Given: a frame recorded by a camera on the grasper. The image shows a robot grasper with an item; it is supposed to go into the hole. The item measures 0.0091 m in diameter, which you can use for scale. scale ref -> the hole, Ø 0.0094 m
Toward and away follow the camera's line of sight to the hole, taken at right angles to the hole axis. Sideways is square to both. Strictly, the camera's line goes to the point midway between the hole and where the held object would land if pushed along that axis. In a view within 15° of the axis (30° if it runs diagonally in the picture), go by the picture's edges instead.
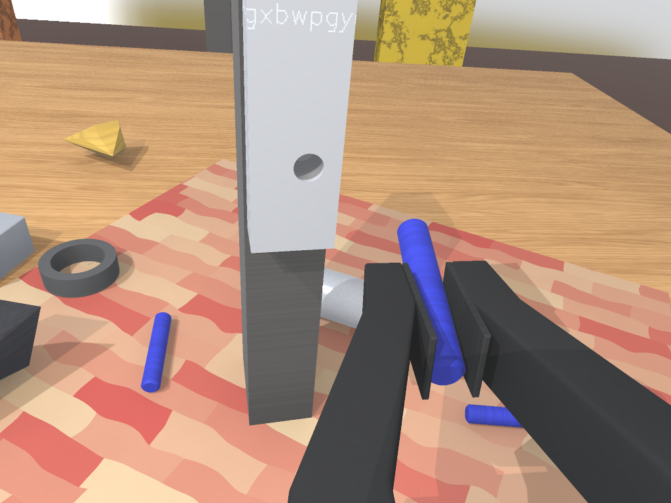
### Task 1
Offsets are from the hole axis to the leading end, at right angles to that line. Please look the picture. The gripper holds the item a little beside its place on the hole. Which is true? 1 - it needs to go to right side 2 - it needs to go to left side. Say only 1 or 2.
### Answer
2
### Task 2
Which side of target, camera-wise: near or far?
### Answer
Far.
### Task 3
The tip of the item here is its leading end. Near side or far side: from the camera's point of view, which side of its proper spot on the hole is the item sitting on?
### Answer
Far side
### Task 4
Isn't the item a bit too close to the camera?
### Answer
No
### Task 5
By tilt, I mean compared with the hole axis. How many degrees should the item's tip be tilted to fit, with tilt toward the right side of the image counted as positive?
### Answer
-12°
